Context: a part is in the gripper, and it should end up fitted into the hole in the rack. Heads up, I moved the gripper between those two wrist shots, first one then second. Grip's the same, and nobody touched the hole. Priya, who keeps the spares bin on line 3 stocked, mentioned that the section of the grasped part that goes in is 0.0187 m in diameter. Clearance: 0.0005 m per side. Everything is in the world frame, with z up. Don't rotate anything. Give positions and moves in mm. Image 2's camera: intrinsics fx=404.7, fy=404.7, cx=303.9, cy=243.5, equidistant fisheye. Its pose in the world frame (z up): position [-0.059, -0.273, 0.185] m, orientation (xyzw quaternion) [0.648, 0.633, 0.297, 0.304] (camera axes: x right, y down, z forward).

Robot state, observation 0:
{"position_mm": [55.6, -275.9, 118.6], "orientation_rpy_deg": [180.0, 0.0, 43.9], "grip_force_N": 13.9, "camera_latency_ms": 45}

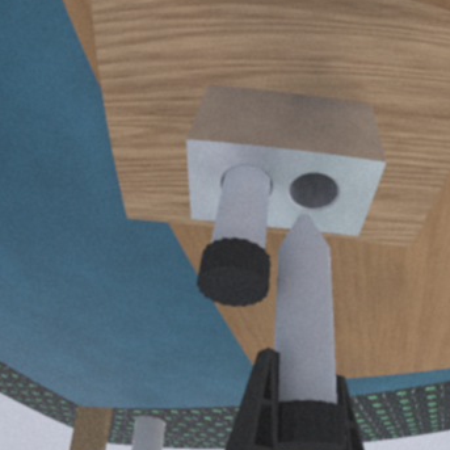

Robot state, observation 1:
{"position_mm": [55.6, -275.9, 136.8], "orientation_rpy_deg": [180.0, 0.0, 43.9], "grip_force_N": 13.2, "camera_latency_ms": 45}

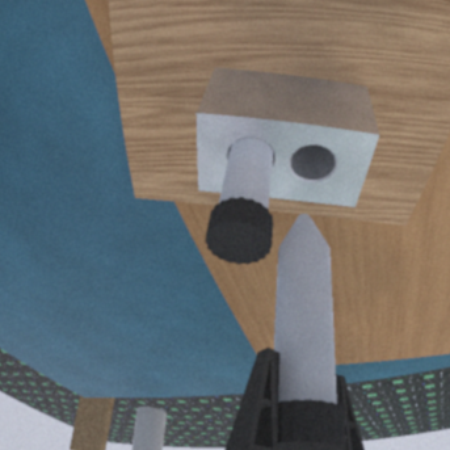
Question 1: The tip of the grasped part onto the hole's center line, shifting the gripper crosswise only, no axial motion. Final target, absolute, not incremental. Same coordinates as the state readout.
[51.7, -272.0, 136.8]
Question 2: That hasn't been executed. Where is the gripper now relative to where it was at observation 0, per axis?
[0.0, 0.0, 18.2]
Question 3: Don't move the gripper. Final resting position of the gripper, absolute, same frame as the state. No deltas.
[55.6, -275.9, 136.8]
